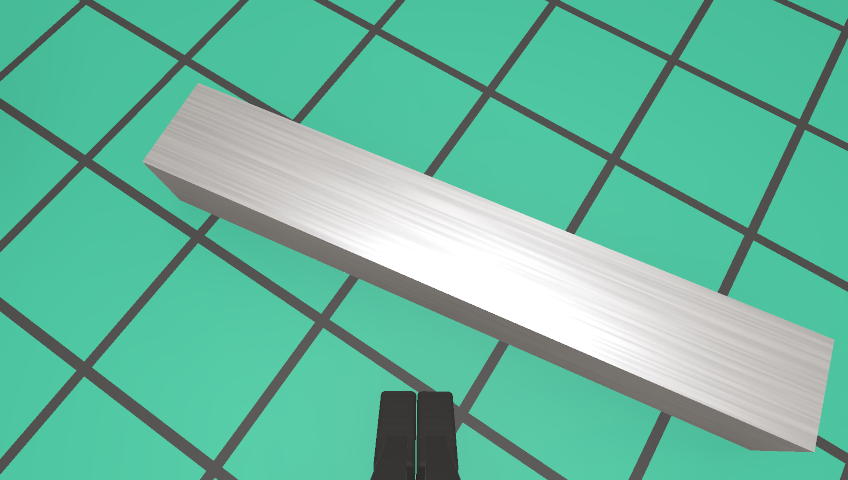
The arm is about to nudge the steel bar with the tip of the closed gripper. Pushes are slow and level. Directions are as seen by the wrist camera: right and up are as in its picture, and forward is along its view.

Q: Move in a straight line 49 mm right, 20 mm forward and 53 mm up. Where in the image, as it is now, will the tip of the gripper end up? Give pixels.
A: (616, 179)

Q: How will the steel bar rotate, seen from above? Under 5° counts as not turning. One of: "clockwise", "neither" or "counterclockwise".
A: counterclockwise
